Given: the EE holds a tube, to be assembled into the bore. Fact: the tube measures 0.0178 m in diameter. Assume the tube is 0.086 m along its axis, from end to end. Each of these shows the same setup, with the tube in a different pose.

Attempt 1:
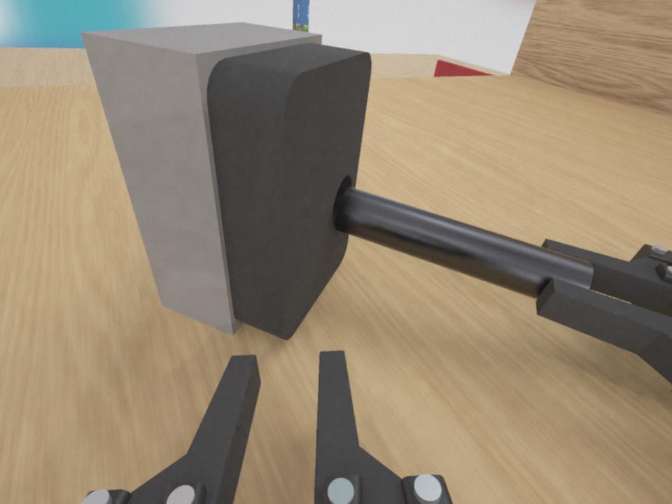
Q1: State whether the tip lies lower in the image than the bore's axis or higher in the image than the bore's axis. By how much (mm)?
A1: lower, 3.0 mm

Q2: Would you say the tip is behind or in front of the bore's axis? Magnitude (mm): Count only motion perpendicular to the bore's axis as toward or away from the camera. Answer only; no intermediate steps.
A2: in front, 1.2 mm
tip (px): (343, 208)
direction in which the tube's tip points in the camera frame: [-0.92, -0.33, 0.21]

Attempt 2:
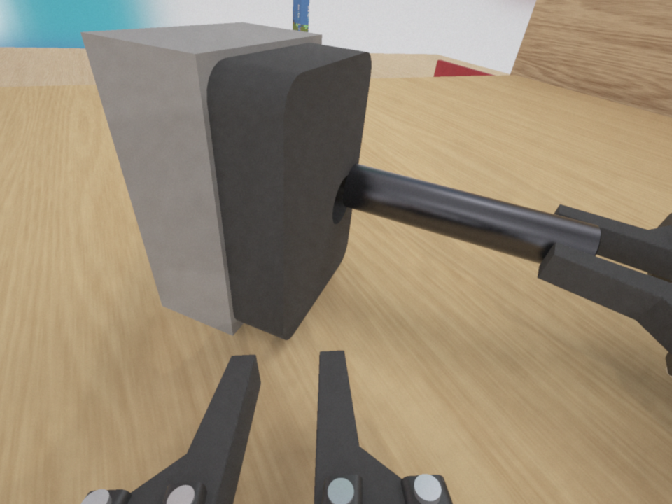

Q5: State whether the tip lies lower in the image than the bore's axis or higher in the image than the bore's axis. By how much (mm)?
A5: higher, 6.6 mm

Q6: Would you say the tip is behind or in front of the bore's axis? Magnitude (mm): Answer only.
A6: behind, 4.6 mm
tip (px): (351, 185)
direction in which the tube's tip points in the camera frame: [-0.92, -0.31, 0.26]

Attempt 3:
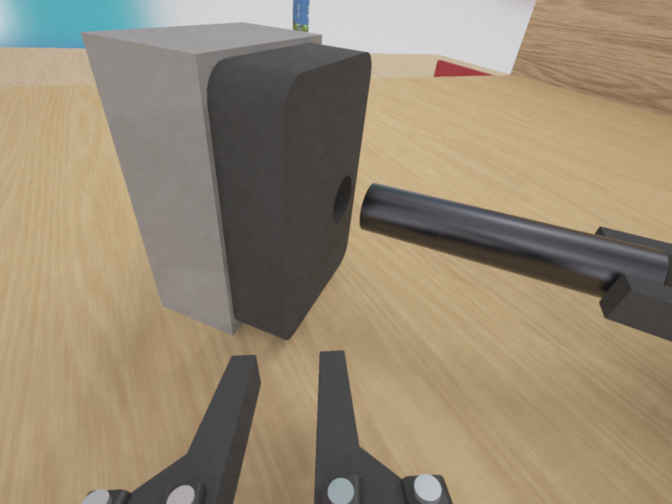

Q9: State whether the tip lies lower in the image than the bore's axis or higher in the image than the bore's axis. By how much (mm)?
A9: higher, 0.5 mm

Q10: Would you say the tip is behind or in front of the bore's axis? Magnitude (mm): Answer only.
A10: in front, 6.5 mm
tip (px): (369, 206)
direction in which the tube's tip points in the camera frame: [-0.89, -0.29, 0.34]

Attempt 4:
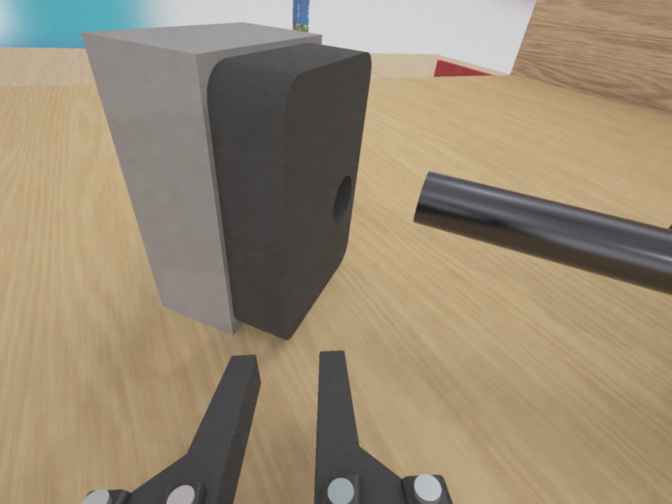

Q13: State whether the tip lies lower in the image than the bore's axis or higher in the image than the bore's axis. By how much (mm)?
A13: higher, 8.6 mm

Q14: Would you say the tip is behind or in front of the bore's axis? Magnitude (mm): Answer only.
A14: in front, 12.3 mm
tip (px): (421, 197)
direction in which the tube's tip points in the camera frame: [-0.92, -0.30, 0.25]

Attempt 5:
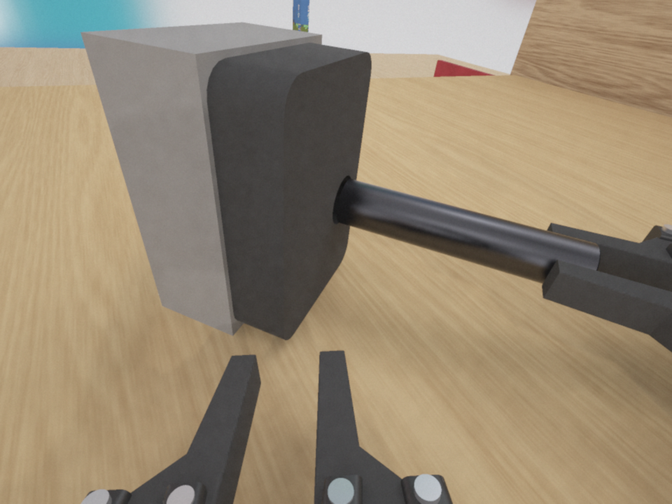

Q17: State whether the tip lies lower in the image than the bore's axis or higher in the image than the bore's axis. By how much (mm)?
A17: 0.0 mm

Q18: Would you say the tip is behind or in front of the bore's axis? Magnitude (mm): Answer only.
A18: 0.0 mm
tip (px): (345, 201)
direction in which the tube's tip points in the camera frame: [-0.92, -0.30, 0.25]

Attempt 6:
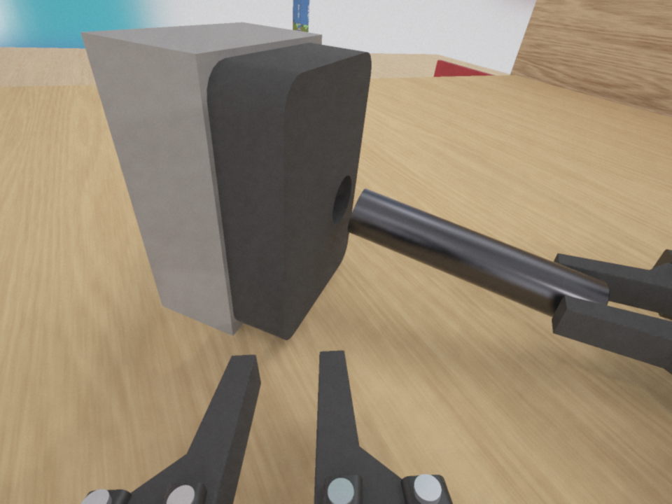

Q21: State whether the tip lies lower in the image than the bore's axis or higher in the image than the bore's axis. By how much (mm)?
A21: lower, 2.2 mm

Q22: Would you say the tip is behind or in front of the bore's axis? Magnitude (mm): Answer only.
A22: in front, 4.7 mm
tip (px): (357, 210)
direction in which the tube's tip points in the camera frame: [-0.91, -0.39, 0.16]

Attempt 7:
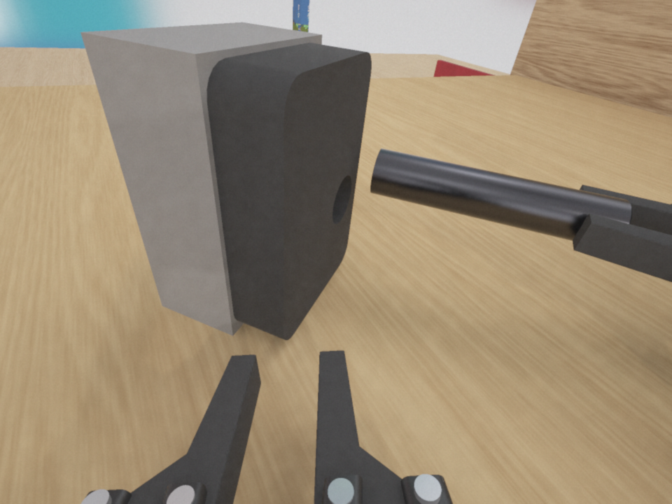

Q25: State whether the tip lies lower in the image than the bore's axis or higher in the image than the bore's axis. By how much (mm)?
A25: higher, 14.4 mm

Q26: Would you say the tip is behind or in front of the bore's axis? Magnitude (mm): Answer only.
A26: behind, 6.6 mm
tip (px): (376, 171)
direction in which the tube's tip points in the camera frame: [-0.94, -0.26, 0.20]
